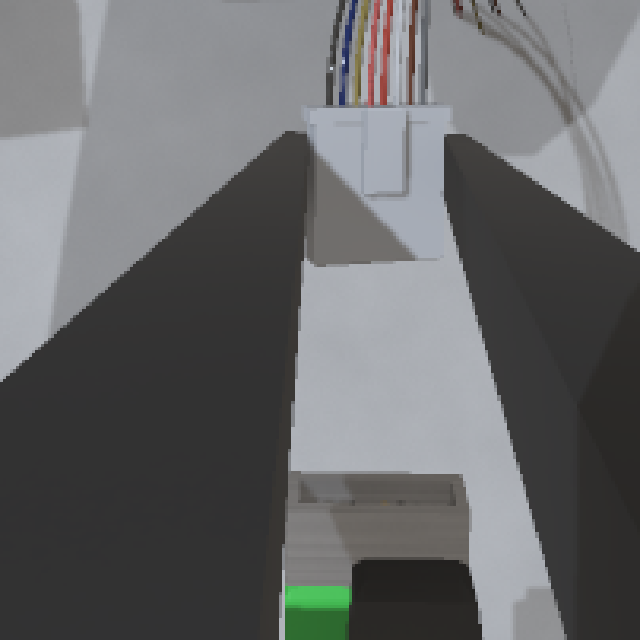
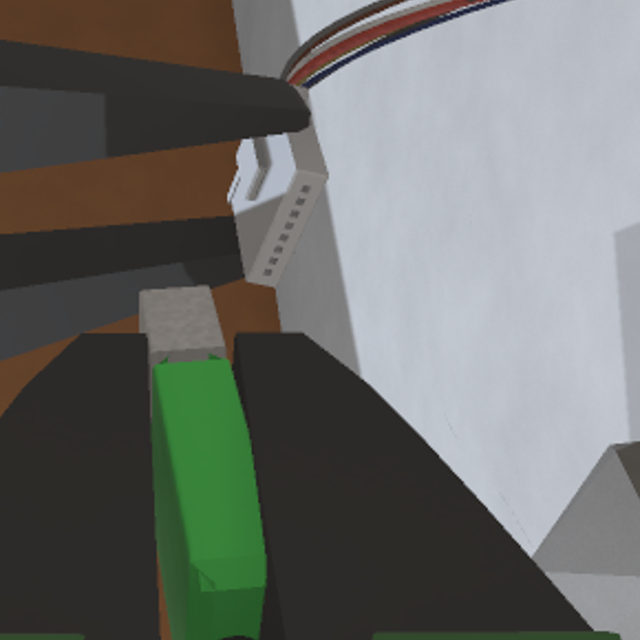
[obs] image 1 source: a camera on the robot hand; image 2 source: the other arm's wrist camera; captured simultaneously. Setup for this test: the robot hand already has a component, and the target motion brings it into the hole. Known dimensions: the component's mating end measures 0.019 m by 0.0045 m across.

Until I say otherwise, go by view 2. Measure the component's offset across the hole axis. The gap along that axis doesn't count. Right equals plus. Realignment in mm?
-17.8 mm

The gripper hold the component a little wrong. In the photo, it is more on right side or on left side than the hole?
Right side

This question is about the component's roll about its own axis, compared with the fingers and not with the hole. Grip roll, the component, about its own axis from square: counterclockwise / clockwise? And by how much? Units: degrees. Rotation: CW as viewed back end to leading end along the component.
Counterclockwise, 16°

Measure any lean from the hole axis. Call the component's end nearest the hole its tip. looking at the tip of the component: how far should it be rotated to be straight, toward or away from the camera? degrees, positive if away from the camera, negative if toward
+2°

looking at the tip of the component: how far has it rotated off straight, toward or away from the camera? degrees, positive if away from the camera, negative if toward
-2°

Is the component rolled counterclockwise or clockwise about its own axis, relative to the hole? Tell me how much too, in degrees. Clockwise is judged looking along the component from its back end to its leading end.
Counterclockwise, 16°

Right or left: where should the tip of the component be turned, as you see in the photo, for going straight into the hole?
right

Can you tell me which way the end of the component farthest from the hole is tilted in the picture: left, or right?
Right
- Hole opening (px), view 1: (376, 492)
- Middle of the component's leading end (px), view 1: (374, 259)
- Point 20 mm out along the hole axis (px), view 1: (380, 338)
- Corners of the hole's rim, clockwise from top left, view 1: (299, 479), (451, 481), (456, 505), (298, 503)
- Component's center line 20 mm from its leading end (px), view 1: (376, 117)
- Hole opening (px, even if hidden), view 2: (172, 363)
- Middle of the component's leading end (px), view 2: (286, 232)
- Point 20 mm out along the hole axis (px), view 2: (149, 255)
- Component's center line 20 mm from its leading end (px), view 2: (267, 150)
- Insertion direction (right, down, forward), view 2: [0.10, 0.61, -0.78]
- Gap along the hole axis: 2.29 cm
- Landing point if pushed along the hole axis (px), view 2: (331, 350)
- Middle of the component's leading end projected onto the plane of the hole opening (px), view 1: (371, 411)
